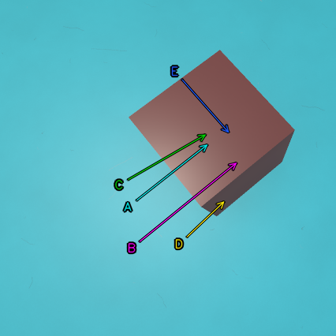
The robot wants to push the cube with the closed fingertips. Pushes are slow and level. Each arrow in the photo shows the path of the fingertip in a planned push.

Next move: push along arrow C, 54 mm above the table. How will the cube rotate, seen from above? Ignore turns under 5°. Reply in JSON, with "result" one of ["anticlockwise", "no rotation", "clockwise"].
{"result": "no rotation"}

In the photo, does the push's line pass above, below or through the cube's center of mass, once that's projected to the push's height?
Through it

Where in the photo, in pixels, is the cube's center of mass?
[218, 143]

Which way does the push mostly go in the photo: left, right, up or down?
right

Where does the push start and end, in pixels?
From [128, 179] to [205, 135]
